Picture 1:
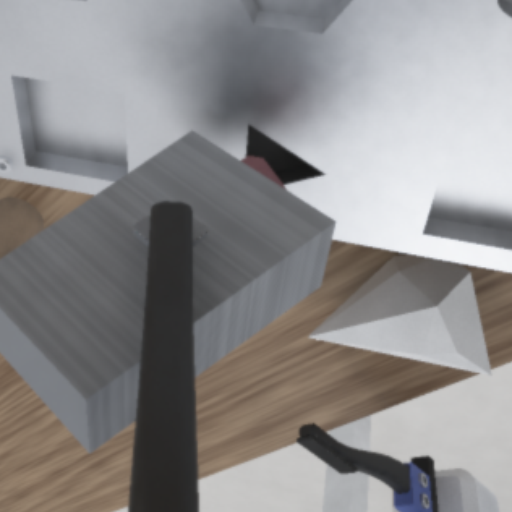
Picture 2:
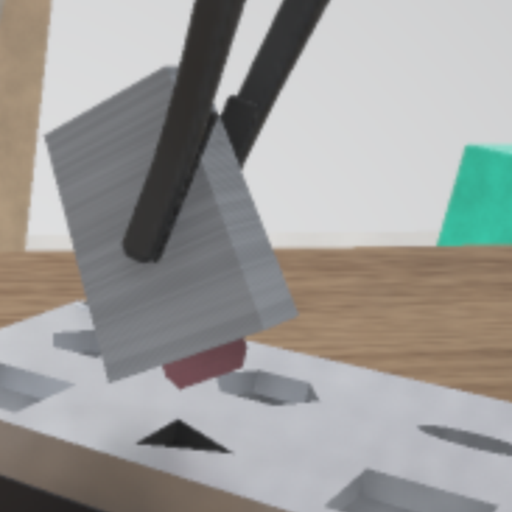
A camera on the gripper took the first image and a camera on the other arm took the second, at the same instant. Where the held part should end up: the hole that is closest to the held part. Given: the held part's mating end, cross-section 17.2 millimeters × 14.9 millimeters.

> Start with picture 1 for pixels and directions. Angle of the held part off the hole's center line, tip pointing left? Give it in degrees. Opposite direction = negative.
-31

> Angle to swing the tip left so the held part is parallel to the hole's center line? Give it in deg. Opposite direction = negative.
+31

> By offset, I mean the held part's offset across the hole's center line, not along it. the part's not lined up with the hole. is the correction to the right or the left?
to the left

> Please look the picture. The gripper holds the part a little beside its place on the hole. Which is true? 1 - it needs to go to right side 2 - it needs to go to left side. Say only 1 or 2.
2

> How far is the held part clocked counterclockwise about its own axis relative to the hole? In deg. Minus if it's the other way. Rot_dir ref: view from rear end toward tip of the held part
-1

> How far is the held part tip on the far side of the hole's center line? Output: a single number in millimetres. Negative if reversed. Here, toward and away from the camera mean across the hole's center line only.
-4.2
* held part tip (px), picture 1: [273, 191]
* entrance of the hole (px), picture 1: [272, 165]
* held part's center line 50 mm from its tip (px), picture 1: [82, 325]
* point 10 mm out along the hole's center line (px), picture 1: [265, 194]
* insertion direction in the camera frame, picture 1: [0.25, -0.59, 0.77]
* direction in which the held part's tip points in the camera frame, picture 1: [0.72, -0.39, 0.58]
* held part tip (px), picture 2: [210, 378]
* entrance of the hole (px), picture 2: [182, 438]
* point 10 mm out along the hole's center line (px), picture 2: [190, 394]
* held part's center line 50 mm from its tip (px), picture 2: [135, 150]
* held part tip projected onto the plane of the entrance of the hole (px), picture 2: [198, 435]
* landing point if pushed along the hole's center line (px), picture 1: [282, 153]

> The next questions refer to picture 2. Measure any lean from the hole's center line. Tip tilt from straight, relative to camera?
15° toward the camera.

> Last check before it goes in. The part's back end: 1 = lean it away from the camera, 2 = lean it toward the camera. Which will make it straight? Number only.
2

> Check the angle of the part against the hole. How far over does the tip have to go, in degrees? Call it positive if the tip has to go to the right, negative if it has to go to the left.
-28°

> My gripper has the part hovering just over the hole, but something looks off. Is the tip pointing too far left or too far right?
Too far right.
